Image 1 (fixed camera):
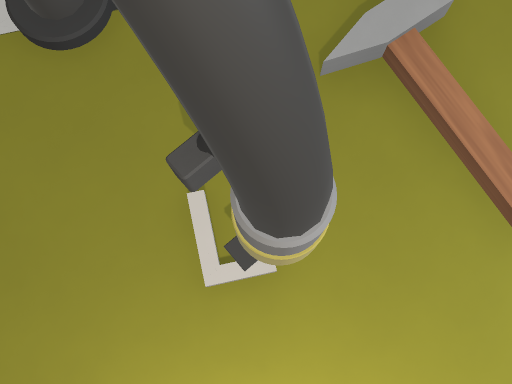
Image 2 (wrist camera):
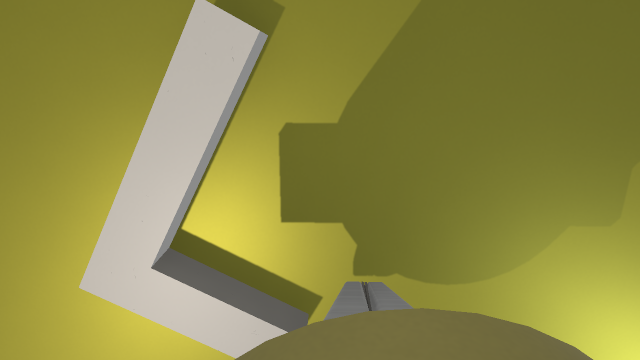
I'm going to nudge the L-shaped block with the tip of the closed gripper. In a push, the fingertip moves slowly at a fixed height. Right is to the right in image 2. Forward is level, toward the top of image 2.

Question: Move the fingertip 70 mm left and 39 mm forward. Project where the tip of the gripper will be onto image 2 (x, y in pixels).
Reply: [78, 143]

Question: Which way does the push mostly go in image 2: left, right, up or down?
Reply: left

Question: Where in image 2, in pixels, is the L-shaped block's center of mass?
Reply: [191, 223]

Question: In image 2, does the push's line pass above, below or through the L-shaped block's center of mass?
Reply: Above it

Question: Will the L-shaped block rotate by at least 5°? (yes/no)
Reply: yes

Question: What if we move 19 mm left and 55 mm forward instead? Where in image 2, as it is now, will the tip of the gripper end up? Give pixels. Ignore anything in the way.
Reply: [285, 73]
